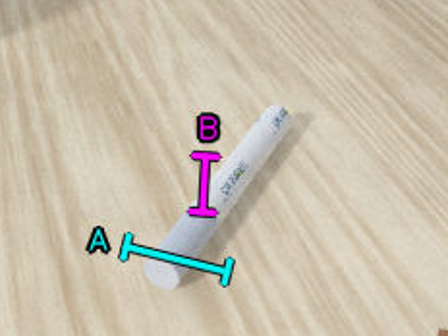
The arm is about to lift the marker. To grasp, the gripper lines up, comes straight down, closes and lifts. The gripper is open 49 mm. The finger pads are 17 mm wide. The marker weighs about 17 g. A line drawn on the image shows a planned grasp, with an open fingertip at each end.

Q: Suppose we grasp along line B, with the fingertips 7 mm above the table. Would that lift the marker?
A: No
